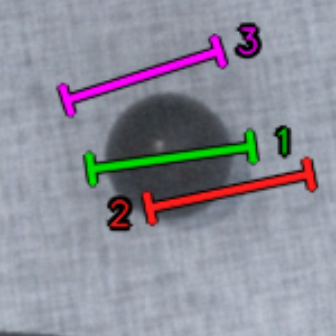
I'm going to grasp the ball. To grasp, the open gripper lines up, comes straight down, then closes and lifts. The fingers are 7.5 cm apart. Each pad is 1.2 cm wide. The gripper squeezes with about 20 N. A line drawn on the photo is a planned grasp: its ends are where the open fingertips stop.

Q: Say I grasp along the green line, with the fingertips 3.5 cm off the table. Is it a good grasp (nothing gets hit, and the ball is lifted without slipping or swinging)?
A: Yes
